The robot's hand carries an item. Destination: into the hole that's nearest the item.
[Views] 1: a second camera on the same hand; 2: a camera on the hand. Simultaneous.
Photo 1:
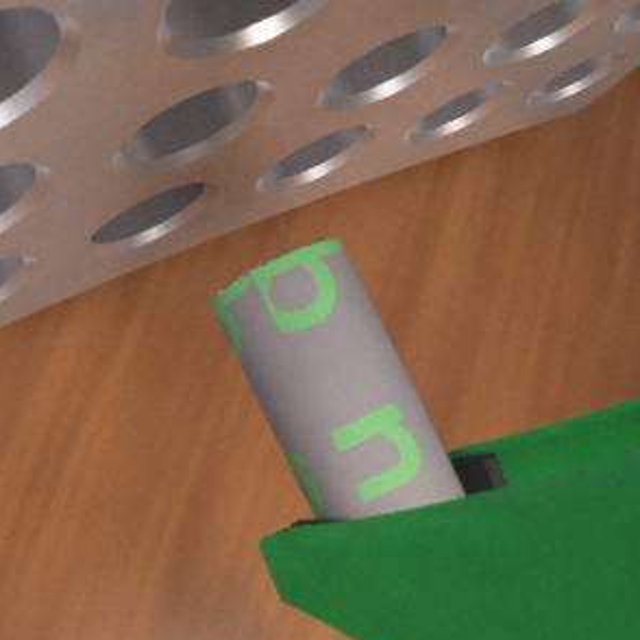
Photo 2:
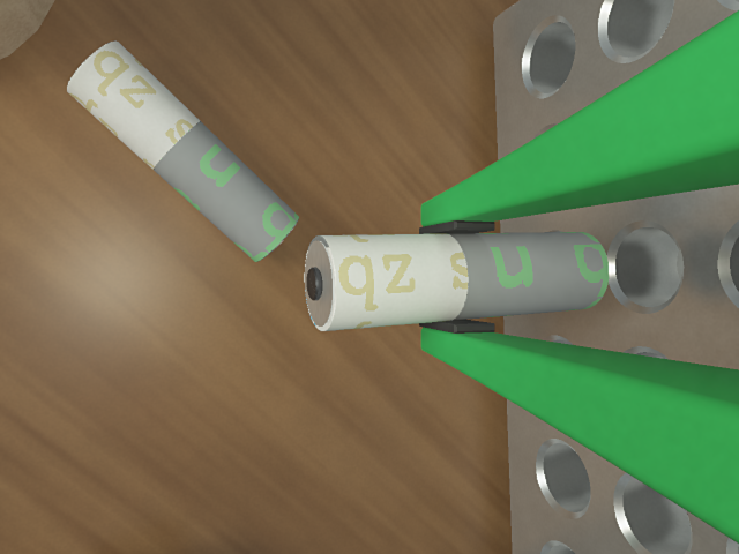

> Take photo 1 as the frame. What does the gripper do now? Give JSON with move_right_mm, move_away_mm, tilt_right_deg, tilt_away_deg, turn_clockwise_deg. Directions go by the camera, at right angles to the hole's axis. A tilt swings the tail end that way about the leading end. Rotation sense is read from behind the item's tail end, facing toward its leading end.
{"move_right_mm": -0.8, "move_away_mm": 1.7, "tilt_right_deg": 0, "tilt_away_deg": 0, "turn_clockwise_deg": 0}
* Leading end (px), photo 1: (274, 271)
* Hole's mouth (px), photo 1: (194, 130)
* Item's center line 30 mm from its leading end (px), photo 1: (380, 485)
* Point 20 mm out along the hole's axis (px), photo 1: (262, 261)
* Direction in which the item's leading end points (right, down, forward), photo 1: [-0.44, -0.90, -0.05]
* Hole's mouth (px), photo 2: (642, 267)
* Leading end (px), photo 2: (580, 270)
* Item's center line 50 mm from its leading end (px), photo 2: (388, 280)
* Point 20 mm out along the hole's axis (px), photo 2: (581, 270)
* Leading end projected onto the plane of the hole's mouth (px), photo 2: (648, 267)
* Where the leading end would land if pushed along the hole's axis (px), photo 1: (197, 124)
